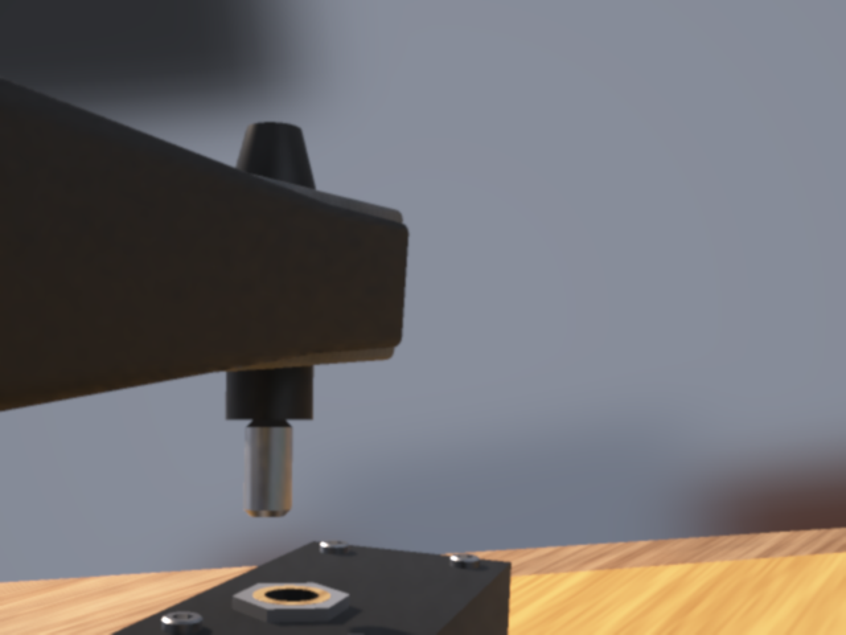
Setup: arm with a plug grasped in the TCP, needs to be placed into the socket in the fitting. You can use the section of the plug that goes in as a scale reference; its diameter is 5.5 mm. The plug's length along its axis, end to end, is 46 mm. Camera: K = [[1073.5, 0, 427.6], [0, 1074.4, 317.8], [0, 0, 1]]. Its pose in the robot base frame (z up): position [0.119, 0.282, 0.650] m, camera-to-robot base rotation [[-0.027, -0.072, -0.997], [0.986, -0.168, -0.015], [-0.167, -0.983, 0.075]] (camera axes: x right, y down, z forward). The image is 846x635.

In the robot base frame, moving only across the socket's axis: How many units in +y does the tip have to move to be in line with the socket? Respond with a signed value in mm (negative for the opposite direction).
3.3
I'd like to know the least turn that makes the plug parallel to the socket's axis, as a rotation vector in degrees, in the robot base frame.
[-3, 4, -1]
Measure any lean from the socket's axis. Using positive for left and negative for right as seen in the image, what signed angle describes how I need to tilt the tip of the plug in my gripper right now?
1.9°
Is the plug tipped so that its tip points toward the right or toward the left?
Its tip points toward the right.
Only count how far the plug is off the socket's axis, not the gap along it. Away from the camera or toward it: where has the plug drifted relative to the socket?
Away from it
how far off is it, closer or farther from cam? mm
farther, 1.3 mm
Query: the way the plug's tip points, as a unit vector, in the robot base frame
[0.02, -0.17, -0.99]
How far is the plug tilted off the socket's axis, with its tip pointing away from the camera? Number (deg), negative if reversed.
-4.9
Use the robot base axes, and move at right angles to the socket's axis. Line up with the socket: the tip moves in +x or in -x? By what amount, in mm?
0.8 mm +x
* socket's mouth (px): [291, 595]
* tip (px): [267, 516]
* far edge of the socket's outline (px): [291, 588]
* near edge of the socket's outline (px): [291, 602]
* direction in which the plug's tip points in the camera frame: [0.00, 1.00, -0.09]
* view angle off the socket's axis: 76.2°
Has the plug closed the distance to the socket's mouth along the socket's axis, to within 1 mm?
no
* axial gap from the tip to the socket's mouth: 8.7 mm
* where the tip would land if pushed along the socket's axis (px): [263, 591]
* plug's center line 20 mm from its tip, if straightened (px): [276, 342]
